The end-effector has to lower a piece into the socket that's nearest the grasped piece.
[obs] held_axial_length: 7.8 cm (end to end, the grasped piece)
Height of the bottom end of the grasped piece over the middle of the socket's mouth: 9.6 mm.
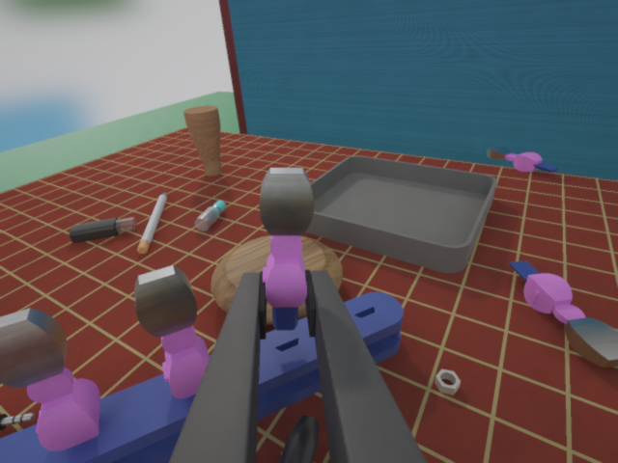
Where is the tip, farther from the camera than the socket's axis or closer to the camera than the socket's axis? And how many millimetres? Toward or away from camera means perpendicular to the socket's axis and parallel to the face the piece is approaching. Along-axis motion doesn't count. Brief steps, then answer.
Tip at [285, 327], socket at [288, 345]
Gap along the axis ≈ 9.6 mm
Pushed straight in, it lands at [287, 341]
Its miss has a component of 3.9 px farther from the camera
Scale that way ≈ 1.67 px/mm
Offset = 3.9 / 1.67 = 2.3 mm
Final answer: Farther, 2.3 mm

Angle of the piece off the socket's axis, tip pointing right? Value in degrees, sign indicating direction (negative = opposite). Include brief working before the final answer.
Tip at [285, 327]
50 mm back along its center line: [286, 236]
If it were straight, that would be at [273, 237]
The difference has a component of 12.5 px right
At about 2.55 px/mm, that's 12.5 / 2.55 = 4.9 mm
Its upper end leans asin(4.9 / 50) = 6° that way, so its tip points left
Final answer: -6

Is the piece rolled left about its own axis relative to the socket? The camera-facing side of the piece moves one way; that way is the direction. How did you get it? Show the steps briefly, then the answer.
Across its tip, its midline runs from [273, 327] to [297, 327]
Matched to the socket, that would run from [274, 331] to [296, 324]
So it's rolled about 21° left
Final answer: Yes
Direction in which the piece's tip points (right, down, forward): [-0.03, 0.86, 0.51]
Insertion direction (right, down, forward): [0.07, 0.85, 0.51]
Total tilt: 6°
